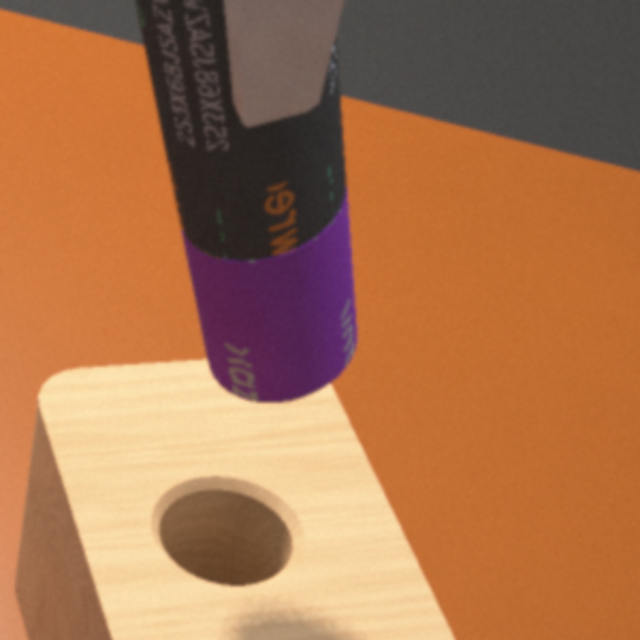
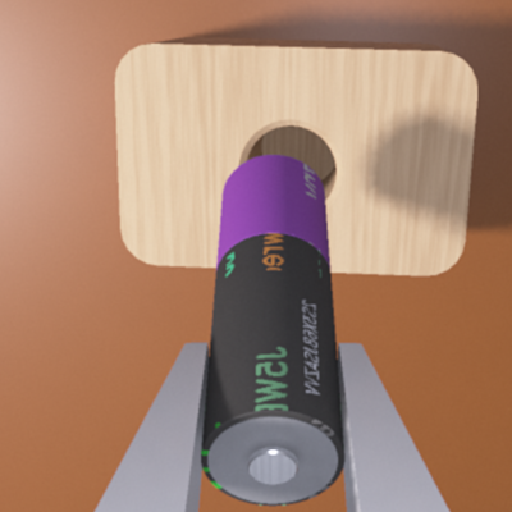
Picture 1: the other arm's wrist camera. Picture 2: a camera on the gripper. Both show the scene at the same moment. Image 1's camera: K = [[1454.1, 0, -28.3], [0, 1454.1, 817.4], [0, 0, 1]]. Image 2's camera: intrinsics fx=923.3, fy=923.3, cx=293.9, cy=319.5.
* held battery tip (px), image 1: (281, 346)
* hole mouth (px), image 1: (227, 529)
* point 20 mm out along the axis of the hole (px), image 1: (256, 432)
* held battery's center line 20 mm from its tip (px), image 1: (267, 239)
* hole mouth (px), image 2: (290, 172)
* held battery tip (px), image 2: (273, 199)
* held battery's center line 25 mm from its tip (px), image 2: (273, 273)
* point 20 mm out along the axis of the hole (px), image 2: (284, 188)
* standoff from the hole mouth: 34.7 mm
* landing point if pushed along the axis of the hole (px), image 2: (286, 170)
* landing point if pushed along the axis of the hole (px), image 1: (229, 525)
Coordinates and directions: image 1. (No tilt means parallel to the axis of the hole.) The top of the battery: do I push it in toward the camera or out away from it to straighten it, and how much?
Out away from the camera, 14.6 degrees
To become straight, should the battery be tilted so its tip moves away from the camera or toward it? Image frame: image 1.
It should be tilted so its tip moves toward the camera.
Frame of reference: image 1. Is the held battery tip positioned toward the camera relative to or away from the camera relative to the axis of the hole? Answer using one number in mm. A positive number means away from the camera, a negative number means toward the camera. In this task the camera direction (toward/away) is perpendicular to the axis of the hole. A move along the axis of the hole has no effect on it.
+1.2
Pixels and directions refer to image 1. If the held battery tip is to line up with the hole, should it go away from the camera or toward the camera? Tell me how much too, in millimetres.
toward, 1.2 mm
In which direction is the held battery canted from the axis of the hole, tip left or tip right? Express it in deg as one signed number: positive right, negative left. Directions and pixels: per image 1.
+16.4
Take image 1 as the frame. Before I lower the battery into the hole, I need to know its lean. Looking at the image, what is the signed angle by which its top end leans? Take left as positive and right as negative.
16.4°
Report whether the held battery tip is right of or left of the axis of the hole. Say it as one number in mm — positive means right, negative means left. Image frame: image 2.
-1.0
